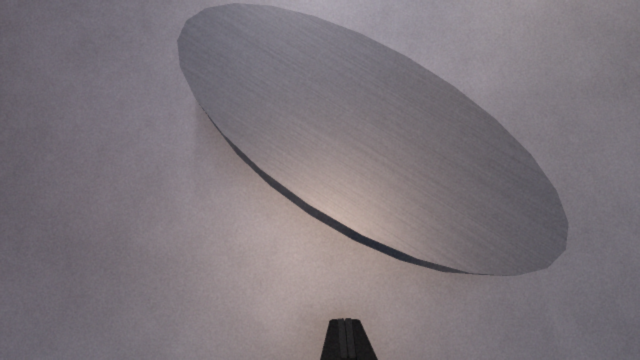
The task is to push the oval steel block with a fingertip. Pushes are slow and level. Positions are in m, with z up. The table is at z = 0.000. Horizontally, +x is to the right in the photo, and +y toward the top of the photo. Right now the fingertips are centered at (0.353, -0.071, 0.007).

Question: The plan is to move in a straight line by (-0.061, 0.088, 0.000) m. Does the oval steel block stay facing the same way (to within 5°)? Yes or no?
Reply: Yes

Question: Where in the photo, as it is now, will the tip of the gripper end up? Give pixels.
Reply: (191, 97)

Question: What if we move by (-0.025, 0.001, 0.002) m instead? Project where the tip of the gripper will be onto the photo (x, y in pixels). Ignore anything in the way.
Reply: (273, 324)
